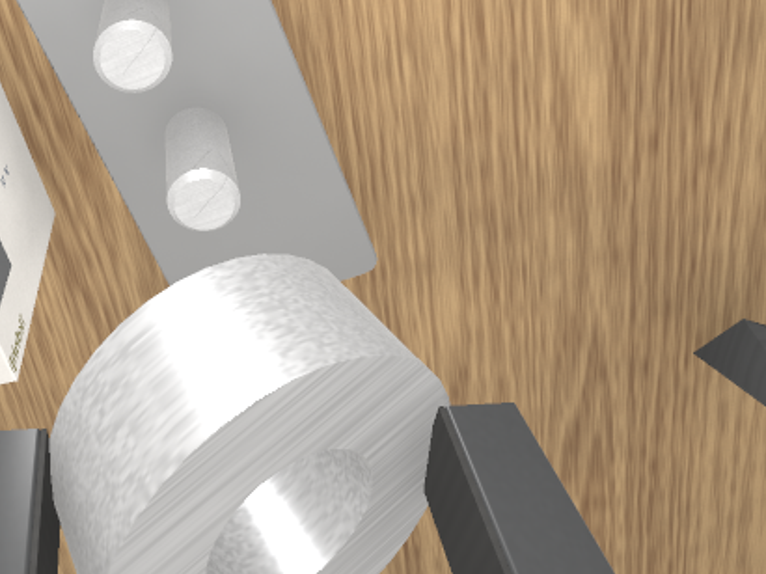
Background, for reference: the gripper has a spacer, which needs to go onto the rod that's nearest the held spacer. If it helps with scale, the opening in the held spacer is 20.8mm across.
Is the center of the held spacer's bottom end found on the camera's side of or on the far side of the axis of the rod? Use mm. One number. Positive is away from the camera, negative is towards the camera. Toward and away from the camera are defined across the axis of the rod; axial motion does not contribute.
+8

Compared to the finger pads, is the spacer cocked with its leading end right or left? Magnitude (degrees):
left, 23°

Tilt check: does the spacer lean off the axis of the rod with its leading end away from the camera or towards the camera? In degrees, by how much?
towards, 1°
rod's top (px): (132, 59)
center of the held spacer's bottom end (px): (214, 402)
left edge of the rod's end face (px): (99, 60)
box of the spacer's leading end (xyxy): [46, 253, 353, 540]
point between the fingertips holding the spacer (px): (239, 449)
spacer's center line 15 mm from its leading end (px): (285, 517)
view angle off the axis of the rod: 23°
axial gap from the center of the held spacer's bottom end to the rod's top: 91 mm
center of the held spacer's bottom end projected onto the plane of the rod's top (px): (184, 87)
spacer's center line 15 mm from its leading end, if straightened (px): (225, 527)
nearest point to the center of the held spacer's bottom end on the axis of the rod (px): (109, 354)
